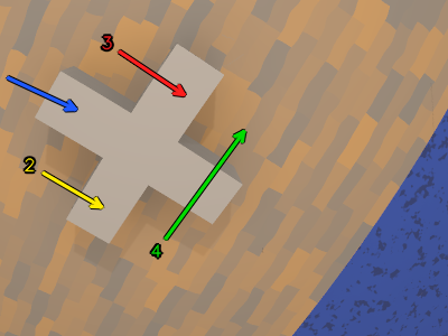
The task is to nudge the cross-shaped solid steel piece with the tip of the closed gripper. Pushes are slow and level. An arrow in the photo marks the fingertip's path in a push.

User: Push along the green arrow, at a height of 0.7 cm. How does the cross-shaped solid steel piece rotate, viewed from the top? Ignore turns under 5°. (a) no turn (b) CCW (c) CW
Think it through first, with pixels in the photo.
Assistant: The push goes from (165, 238) to (243, 131).
In the photo, it goes mostly up.
The center of mass is at (141, 142). Projected to the push's height, it's at (142, 138).
The push's line passes right of the center of mass.
Pushing up, right of the center of mass, turns it counterclockwise.
Answer: b
